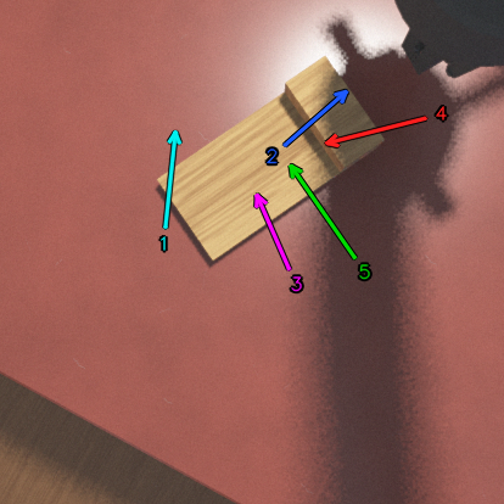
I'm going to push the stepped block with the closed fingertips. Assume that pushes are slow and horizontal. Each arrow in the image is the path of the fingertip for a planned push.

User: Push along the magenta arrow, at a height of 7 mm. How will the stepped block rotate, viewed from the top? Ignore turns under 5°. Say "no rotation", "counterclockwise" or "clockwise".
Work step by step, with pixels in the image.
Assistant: The push goes from [289, 268] to [257, 195].
In the image, it goes mostly up.
The center of mass is at [283, 152].
The push's line passes left of the center of mass.
Pushing up, left of the center of mass, turns it clockwise.
Answer: clockwise
